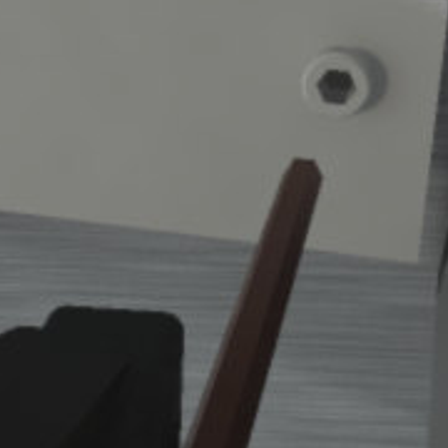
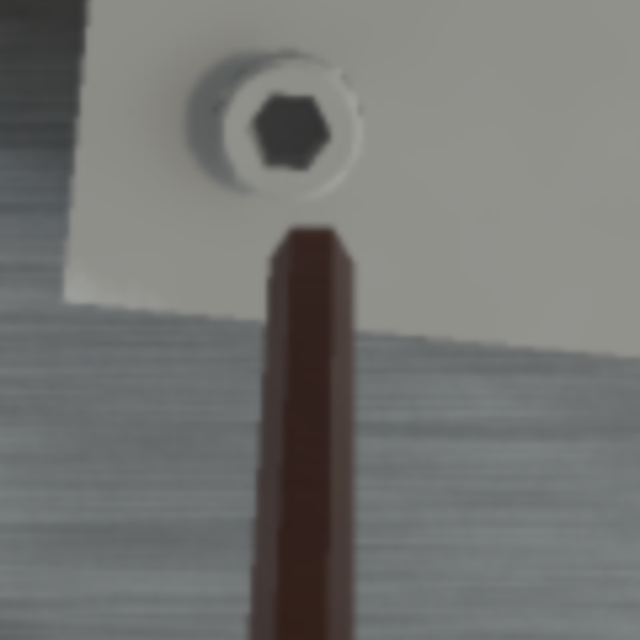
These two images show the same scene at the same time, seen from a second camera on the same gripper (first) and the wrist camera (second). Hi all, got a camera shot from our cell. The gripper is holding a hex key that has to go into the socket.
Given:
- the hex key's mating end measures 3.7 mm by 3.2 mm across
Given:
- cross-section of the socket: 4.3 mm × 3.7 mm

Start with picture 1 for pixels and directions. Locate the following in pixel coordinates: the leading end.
(303, 175)
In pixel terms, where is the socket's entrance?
(336, 87)
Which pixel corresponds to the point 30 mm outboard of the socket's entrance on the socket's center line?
(308, 209)
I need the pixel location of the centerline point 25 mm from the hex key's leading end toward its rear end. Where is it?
(276, 259)
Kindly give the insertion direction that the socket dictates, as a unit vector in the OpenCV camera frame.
[0.06, -0.23, 0.97]
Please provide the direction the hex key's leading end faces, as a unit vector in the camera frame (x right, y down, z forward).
[0.04, -0.07, 1.00]
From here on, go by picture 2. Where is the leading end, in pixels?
(311, 259)
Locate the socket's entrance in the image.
(289, 132)
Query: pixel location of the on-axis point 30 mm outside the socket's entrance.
(288, 262)
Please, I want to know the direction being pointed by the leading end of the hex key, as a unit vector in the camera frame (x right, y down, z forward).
[0.09, -0.34, 0.93]
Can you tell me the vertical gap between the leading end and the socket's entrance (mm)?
24.9
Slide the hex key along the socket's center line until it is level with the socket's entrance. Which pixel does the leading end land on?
(309, 151)
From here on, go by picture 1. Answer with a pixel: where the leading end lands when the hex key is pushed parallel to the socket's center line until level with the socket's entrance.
(327, 78)
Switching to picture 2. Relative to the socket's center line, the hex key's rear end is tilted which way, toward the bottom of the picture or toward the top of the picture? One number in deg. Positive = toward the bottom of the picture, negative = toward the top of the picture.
9
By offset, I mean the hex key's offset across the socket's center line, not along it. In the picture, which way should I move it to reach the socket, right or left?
left
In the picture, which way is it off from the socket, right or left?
right
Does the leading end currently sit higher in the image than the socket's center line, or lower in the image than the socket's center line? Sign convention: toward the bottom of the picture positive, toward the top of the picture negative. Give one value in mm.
1.0
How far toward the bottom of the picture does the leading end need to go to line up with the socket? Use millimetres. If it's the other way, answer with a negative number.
-1.0
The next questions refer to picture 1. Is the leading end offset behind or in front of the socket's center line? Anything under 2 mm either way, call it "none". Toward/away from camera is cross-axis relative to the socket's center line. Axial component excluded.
none
